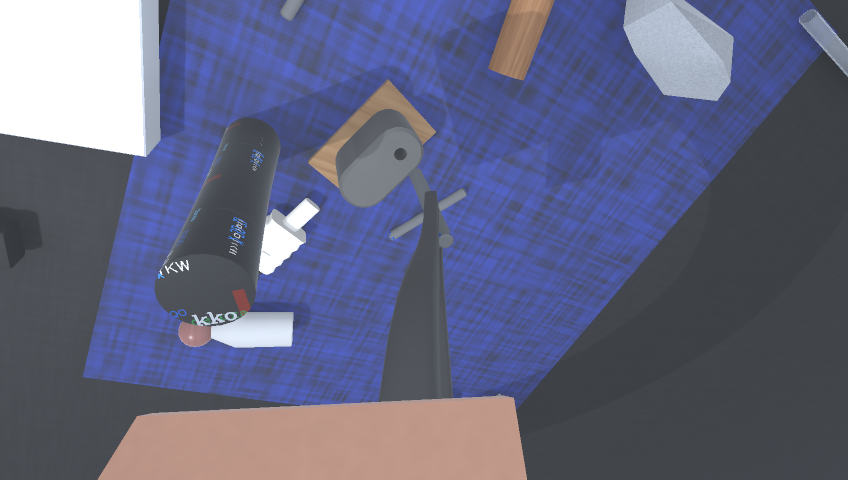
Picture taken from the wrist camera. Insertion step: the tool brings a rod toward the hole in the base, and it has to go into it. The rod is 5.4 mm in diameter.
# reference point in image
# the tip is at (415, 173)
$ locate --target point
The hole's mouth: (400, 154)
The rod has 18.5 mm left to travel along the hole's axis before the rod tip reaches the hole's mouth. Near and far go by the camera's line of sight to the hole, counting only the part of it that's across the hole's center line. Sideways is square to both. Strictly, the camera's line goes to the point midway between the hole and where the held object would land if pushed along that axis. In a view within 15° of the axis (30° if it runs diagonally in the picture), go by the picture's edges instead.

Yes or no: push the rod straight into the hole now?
No. Shift the rod 1.8 mm left and 2.5 mm to the near side. Then guide it straight in.
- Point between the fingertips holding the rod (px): (434, 215)
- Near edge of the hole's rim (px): (397, 148)
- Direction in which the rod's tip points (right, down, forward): [-0.20, -0.55, 0.81]
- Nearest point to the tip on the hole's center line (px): (408, 170)
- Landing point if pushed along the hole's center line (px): (406, 156)
